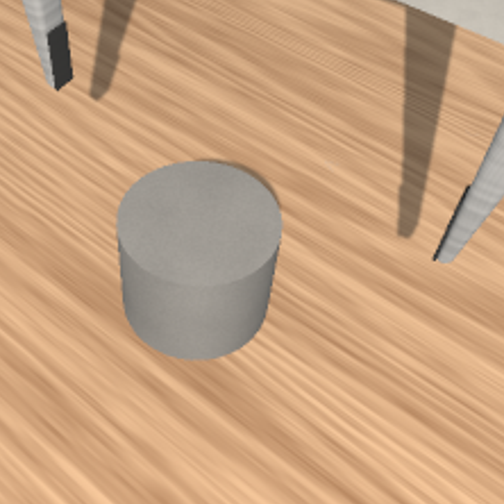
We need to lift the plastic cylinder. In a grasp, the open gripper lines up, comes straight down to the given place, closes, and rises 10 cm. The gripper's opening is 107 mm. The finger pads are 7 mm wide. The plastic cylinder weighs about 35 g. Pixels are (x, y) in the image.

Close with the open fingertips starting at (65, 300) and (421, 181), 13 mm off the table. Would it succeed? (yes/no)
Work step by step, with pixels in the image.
Way in: clear.
The fingers overlap it by 19 mm from their tips.
Width at the pads: 38 mm
Once gripped, the pads press on it head-on.
Weight: about 35 g
Center of mass: (197, 260), 3 mm horizontally from the middle of where it's gripped
The pads can hold that.
Answer: yes
